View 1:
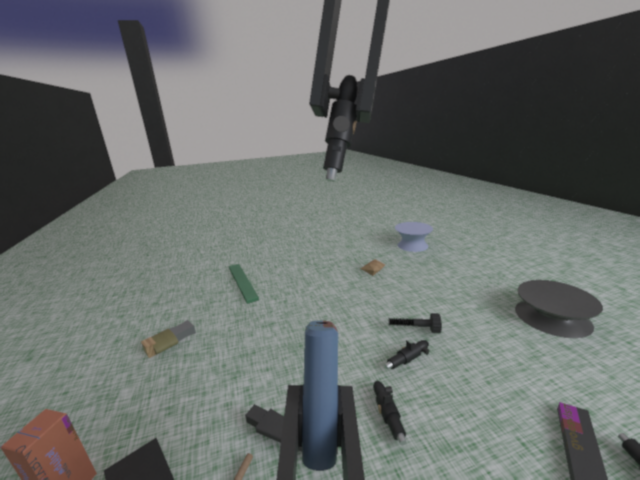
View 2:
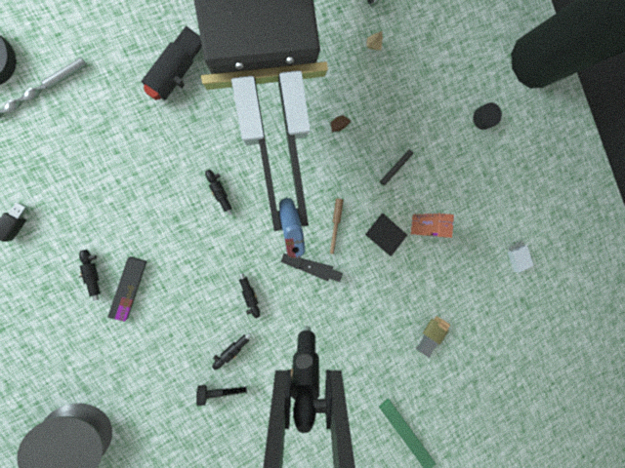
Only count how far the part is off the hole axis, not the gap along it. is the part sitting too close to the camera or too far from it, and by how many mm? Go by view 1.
too far from the camera, 7.2 mm
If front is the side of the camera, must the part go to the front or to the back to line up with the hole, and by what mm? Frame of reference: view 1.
To the front, 7.2 mm.
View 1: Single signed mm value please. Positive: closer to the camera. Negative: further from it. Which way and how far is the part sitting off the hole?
-7.2
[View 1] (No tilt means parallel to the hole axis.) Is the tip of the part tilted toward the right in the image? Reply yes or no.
no
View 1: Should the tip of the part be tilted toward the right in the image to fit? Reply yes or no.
yes
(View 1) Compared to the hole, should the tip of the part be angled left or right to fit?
Right.
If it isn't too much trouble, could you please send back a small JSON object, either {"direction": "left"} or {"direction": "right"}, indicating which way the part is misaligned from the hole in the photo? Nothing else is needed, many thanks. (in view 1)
{"direction": "right"}
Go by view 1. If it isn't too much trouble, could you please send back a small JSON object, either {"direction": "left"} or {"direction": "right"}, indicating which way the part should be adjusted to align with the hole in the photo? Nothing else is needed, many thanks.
{"direction": "left"}
